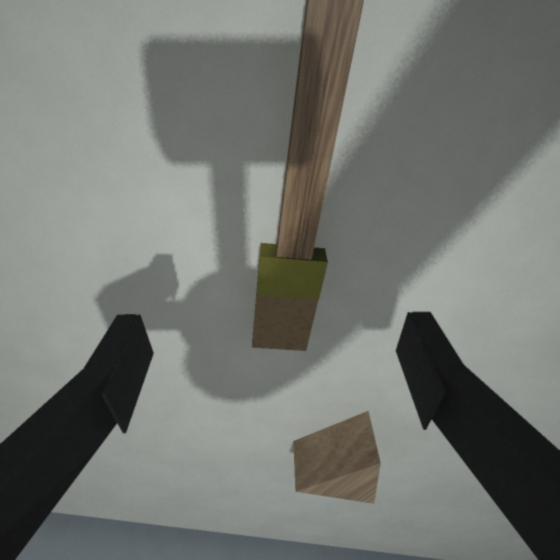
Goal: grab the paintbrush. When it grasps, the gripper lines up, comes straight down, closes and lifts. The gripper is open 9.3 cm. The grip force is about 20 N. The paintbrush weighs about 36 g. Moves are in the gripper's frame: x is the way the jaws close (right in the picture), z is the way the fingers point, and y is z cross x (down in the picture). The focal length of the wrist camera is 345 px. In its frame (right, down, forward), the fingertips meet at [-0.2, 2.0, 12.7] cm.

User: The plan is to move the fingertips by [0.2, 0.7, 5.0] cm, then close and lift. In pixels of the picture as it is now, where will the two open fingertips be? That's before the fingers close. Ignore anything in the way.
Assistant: [184, 267] and [373, 266]

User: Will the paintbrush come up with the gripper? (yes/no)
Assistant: no
